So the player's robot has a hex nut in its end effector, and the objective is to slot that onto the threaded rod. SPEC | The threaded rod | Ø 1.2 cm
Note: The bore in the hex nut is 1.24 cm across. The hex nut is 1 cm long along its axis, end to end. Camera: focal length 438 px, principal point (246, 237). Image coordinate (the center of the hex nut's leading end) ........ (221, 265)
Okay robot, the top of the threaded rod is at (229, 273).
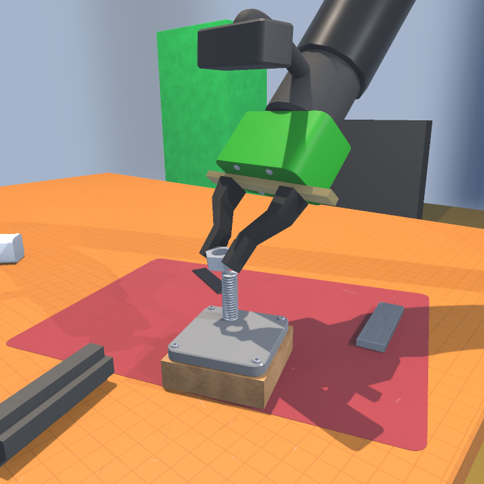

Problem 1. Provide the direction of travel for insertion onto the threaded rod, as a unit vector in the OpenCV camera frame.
[0.01, 0.96, 0.29]
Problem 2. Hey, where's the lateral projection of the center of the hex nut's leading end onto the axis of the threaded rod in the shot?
(229, 263)
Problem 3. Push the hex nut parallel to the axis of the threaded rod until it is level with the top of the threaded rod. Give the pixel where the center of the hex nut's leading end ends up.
(222, 275)
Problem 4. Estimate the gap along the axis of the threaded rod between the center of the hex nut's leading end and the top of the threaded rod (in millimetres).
7.5 mm
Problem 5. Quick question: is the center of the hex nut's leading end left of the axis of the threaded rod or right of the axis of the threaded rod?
Left
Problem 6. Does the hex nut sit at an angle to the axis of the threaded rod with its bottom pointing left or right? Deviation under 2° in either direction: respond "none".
Right
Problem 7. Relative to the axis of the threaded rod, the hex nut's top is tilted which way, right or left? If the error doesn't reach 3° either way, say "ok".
Left
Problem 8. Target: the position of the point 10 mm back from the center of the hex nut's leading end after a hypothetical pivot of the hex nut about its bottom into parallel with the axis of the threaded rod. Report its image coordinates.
(221, 251)
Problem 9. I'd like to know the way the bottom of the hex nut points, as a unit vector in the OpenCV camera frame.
[0.09, 0.93, 0.35]
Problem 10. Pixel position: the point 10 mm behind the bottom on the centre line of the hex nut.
(220, 252)
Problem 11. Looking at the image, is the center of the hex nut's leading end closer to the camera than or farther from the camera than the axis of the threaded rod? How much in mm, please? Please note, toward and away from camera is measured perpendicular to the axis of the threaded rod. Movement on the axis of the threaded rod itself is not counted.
Closer, 4.3 mm
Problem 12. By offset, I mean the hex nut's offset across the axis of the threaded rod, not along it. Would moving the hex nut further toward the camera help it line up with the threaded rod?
No
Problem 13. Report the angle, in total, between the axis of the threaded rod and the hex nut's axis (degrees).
6°
